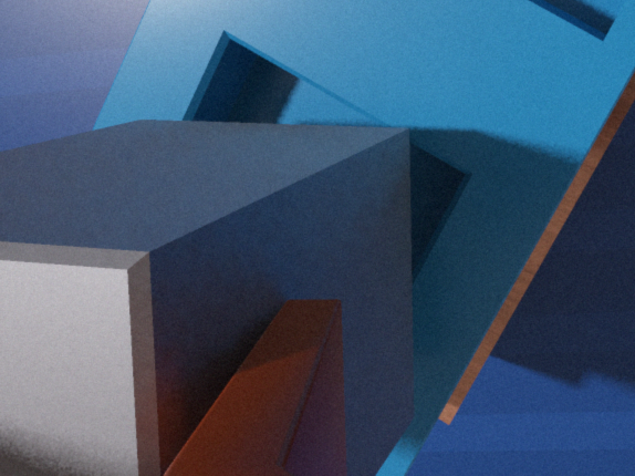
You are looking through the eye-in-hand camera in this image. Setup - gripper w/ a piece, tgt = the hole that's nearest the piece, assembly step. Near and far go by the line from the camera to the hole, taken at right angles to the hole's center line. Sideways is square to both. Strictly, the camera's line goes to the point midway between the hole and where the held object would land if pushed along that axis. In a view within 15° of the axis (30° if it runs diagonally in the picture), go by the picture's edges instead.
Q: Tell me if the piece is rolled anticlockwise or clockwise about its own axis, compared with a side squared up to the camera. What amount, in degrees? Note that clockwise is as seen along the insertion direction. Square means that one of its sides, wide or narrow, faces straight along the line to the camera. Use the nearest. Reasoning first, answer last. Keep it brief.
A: Across its leading end, its midline runs from (274, 129) to (283, 392)
Square to the camera, that would run from (206, 149) to (351, 378)
So it's rolled about 34° clockwise
Answer: 34° clockwise
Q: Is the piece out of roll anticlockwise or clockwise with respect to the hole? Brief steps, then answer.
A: Across its leading end, its midline runs from (274, 129) to (283, 392)
Matched to the hole, that would run from (335, 148) to (225, 371)
So it's rolled about 29° anticlockwise
Answer: Anticlockwise
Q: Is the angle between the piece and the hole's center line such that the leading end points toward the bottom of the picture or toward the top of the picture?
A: Down
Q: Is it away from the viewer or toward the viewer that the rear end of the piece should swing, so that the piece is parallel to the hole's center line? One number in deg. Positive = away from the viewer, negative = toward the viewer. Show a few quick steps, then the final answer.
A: If it were straight, the piece would be seen about 32° from end-on
It's seen about 34° from end-on
Its rear end leans 34 - 32 = 2° away from the viewer, so its leading end points toward the viewer
Answer: -2
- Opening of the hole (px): (285, 222)
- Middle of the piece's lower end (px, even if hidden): (278, 263)
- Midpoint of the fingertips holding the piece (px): (59, 400)
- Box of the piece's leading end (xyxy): [152, 125, 409, 405]
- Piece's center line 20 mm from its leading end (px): (193, 318)
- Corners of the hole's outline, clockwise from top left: (226, 38), (464, 175), (342, 401), (120, 266)
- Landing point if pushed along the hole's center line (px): (300, 247)
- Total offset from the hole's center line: 4.3 mm
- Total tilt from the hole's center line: 3°
